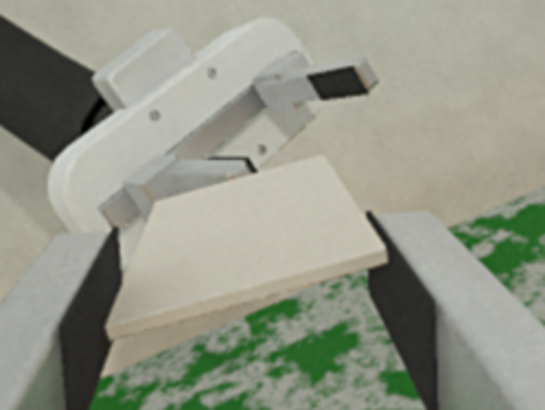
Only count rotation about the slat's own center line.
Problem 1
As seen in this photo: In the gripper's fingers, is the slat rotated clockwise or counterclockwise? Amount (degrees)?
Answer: 12.6° counterclockwise

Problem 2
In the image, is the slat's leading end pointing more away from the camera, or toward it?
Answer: away

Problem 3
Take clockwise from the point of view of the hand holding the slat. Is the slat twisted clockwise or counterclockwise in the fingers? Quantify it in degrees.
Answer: 12.6° counterclockwise
